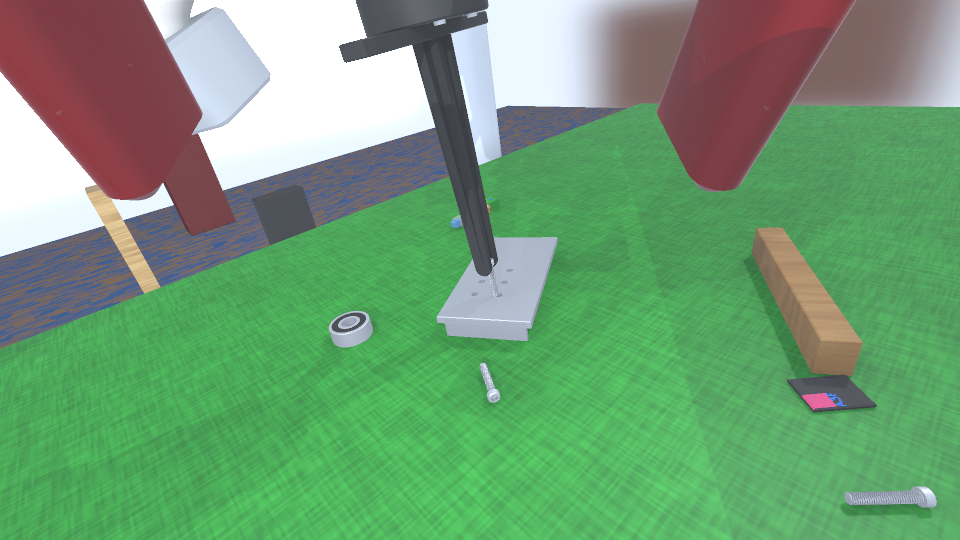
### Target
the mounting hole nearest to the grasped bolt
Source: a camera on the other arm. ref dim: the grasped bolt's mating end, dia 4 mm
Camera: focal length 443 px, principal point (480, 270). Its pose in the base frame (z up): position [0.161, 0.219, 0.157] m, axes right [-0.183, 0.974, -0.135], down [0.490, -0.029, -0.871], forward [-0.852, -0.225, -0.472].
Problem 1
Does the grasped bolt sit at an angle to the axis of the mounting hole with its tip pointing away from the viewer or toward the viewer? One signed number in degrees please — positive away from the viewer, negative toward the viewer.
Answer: 1
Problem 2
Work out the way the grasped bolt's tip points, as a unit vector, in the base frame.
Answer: [-0.03, 0.08, -1.00]
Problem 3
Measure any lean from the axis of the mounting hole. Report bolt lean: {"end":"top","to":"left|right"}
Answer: {"end":"top","to":"left"}
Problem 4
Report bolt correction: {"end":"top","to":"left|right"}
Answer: {"end":"top","to":"right"}
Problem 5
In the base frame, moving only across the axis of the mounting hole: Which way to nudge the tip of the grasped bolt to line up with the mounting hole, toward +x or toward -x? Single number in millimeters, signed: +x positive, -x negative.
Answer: 0
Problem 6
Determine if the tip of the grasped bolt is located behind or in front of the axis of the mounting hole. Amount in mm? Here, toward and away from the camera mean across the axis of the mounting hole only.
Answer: 0 mm
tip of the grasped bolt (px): (496, 294)
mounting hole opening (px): (498, 295)
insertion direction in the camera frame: [0.14, 0.87, 0.47]
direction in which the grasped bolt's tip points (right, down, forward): [0.22, 0.85, 0.48]
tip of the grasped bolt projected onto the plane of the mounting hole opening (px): (496, 295)
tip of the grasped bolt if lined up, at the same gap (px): (498, 294)
